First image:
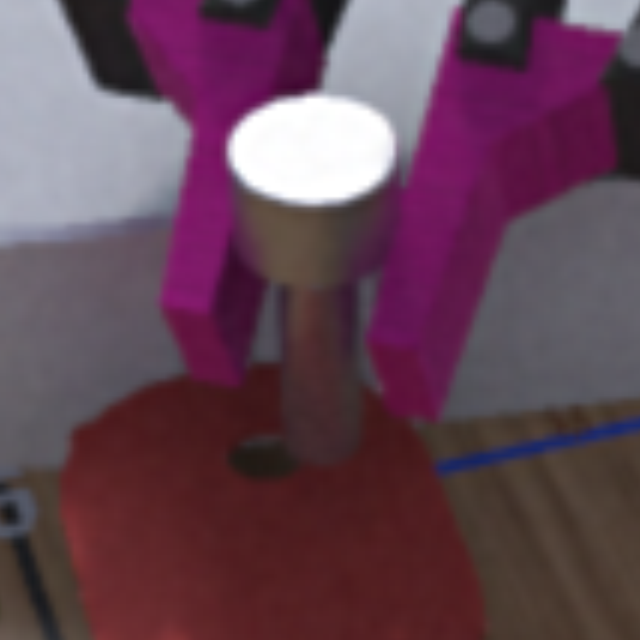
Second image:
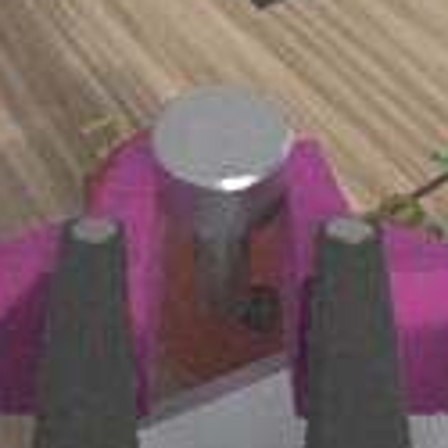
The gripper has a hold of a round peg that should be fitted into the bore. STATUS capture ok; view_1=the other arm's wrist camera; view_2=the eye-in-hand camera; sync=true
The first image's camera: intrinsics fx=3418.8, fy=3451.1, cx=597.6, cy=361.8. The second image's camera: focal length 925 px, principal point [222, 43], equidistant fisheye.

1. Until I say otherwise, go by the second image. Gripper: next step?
Move the round peg 6.0 mm right. Then guide it straight in.
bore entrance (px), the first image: [266, 452]
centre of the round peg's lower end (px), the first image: [322, 438]
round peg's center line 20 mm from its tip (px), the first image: [318, 283]
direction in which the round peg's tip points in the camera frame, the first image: [-0.03, 0.76, 0.65]
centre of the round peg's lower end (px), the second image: [221, 298]
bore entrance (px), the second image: [262, 308]
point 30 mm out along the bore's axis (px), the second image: [270, 181]
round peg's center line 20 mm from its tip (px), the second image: [221, 215]
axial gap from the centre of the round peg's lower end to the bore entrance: 3.2 mm
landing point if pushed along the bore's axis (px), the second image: [221, 309]
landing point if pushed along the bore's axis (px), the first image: [323, 462]
